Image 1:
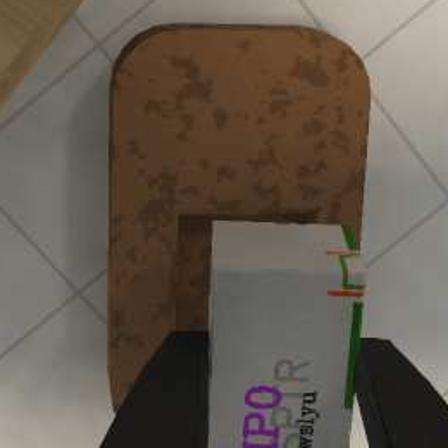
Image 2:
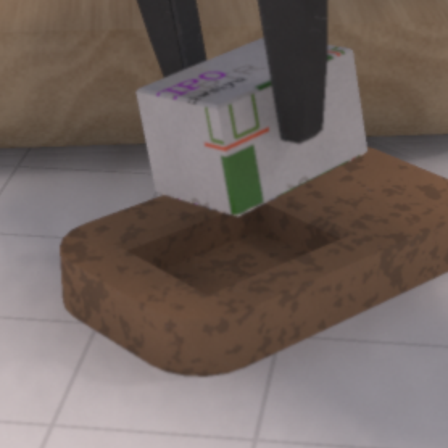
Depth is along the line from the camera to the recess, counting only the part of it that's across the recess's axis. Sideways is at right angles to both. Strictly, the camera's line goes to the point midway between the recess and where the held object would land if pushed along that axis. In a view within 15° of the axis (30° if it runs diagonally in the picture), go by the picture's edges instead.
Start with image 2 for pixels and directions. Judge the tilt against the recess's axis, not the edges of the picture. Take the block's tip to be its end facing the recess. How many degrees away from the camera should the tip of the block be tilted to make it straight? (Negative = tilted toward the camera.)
3°

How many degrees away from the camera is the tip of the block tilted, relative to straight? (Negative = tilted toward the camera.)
-3°

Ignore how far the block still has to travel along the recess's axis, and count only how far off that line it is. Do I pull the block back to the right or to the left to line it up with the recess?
left

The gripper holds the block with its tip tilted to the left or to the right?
The tip is tilted to the right.

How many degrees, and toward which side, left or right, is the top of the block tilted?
9 degrees, left
